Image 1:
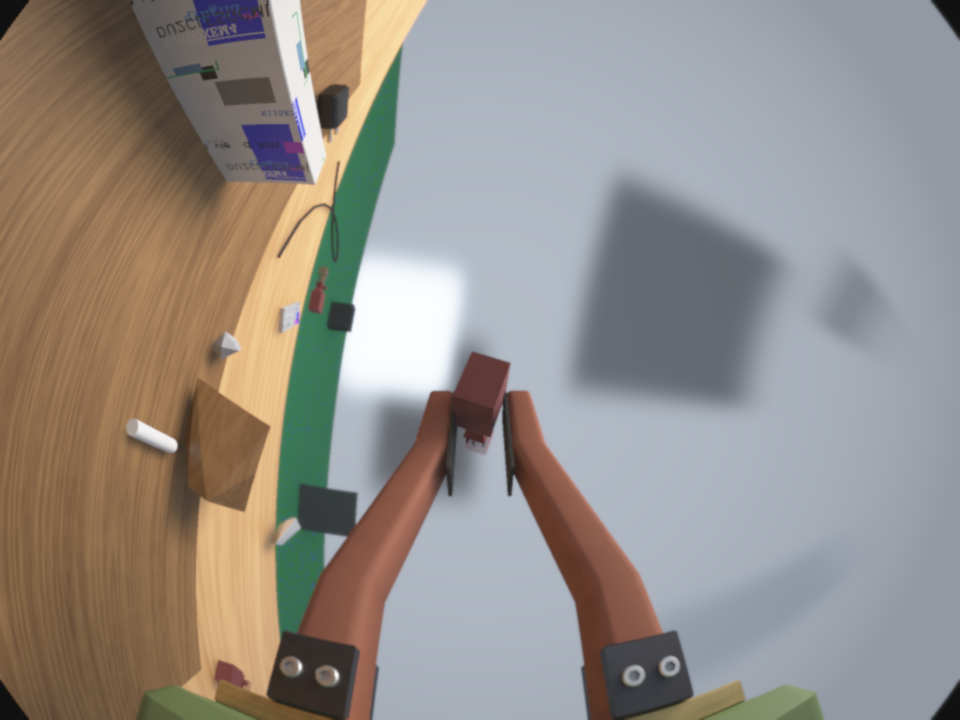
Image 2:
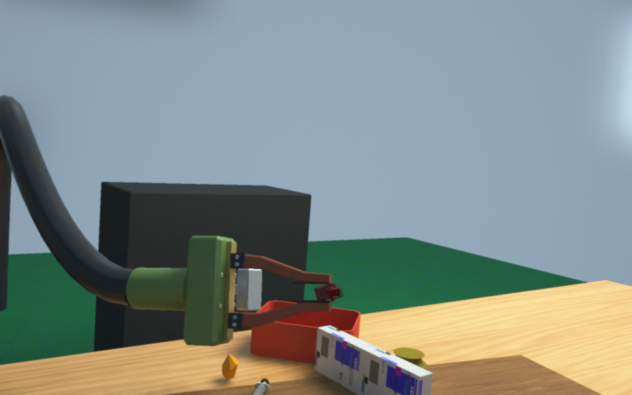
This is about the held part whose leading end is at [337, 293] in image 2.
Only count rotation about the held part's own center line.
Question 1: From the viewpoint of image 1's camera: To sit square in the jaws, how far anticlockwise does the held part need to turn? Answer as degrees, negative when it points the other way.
19

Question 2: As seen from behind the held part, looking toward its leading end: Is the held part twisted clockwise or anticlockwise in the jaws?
clockwise

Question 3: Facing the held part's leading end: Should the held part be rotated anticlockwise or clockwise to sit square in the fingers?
clockwise
